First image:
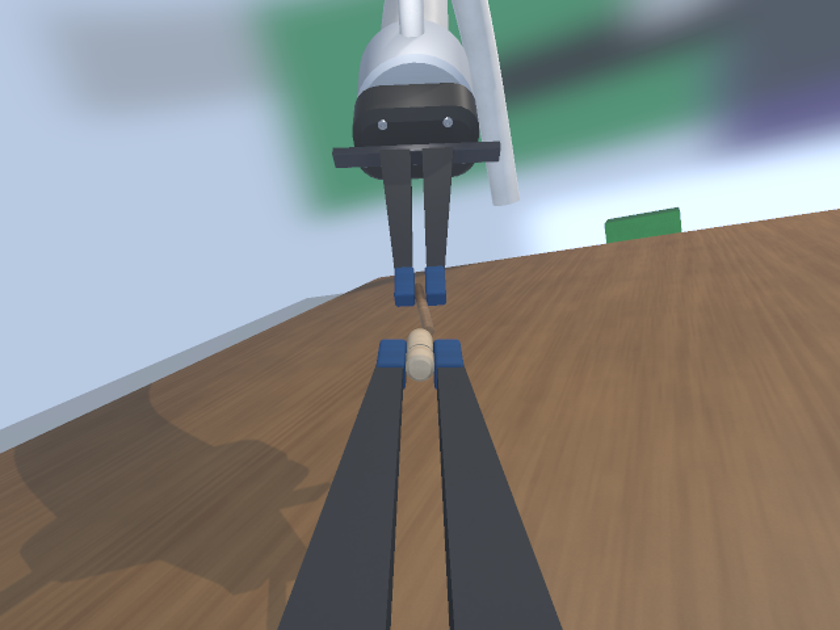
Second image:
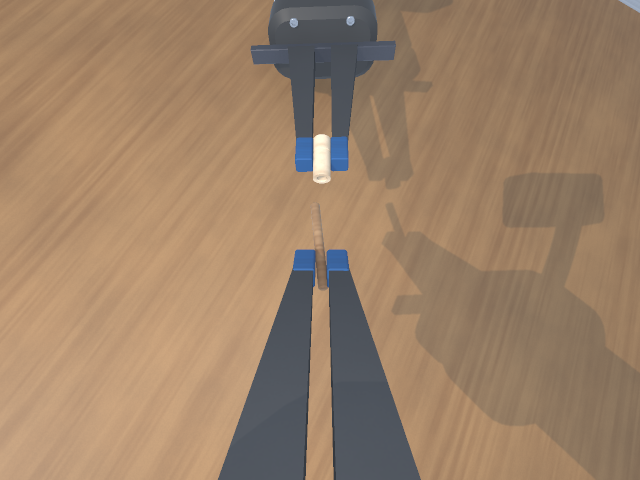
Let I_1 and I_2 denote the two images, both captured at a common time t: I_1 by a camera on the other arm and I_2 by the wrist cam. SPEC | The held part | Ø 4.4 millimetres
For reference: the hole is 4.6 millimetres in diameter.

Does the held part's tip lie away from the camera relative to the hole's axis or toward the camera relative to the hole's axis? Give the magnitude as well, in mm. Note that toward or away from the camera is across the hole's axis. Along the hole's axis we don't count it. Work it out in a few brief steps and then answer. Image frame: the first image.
The first image: tip at (428, 332), hole at (420, 340)
The second image: tip at (315, 204), hole at (321, 178)
Let g be the gap along the axis, d the offset away from the first image's camera, and s the offset to the right in the first image
s ≈ 3.2 mm
In the first image it looks 3.1 mm out along the axis: 0.36 g - 0.93 d + 0.03 s = 3.1
In the second image it looks 11.9 mm out along the axis: 0.85 g + 0.52 d = 11.9
Solving: g = 12.9 mm, d = 1.8 mm
Final answer: Away, 1.8 mm
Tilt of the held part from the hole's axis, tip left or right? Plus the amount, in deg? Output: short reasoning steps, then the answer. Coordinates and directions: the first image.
Tip at (428, 332)
30 mm back along its center line: (420, 298)
If it were straight, that would be at (427, 308)
The difference has a component of 6.4 px left
At about 2.28 px/mm, that's 6.4 / 2.28 = 2.8 mm
Its tail end leans asin(2.8 / 30) = 5° that way, so its tip points right
Final answer: Right, 5°
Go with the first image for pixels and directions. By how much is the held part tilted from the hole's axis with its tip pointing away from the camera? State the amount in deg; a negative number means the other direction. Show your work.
Tip at (428, 332)
30 mm back along its center line: (420, 298)
If it were straight, that would be at (427, 308)
The difference has a component of 10.3 px toward the camera
At about 2.19 px/mm, that's 10.3 / 2.19 = 4.7 mm
Its tail end leans asin(4.7 / 30) = 9° that way, so its tip points away from the camera
Final answer: 9
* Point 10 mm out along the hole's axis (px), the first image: (420, 330)
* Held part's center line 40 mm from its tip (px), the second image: (322, 282)
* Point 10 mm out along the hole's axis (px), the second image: (321, 197)
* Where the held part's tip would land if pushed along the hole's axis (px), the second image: (315, 180)
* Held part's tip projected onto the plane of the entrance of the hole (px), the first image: (429, 344)
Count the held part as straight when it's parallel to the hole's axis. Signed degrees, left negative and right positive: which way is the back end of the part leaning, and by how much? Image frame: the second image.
+5°
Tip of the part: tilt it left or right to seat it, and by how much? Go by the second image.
Right by 5°
